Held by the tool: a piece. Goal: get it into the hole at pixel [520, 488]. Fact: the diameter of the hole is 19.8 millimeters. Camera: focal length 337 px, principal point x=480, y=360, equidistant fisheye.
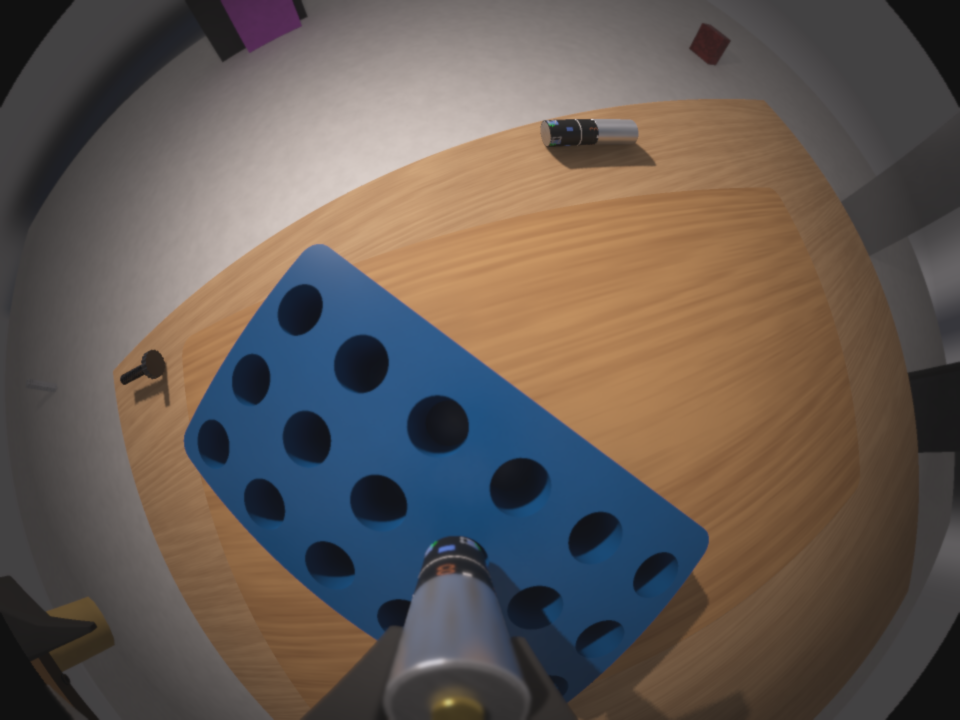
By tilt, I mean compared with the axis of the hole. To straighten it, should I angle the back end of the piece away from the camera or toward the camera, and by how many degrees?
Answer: Away from the camera, 6 degrees

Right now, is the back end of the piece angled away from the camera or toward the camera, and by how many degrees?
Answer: Toward the camera, 6 degrees

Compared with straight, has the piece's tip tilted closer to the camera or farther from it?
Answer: Farther from the camera.

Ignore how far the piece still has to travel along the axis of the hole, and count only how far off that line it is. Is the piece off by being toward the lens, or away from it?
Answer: Away from the lens, 19.6 mm.

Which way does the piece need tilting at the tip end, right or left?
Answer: Right

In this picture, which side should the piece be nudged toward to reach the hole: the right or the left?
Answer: It should be nudged toward the right.

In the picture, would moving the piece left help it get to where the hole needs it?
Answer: No

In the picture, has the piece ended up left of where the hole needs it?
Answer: Yes
